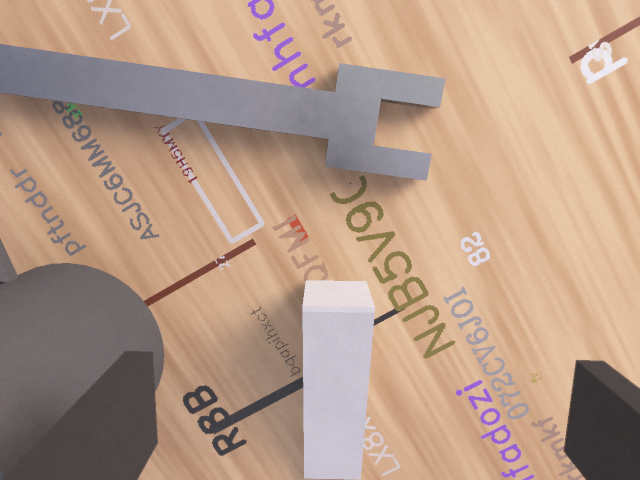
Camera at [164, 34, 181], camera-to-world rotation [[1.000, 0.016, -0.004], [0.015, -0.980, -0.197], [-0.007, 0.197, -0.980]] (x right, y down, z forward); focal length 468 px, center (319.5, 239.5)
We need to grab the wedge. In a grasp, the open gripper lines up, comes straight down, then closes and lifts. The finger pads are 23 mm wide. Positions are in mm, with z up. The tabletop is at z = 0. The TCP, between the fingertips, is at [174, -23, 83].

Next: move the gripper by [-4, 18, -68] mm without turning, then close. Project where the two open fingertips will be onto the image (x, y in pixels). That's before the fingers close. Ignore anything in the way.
[209, 253] and [466, 258]

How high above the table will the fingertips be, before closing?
15 mm

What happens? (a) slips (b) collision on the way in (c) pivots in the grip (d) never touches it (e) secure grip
d
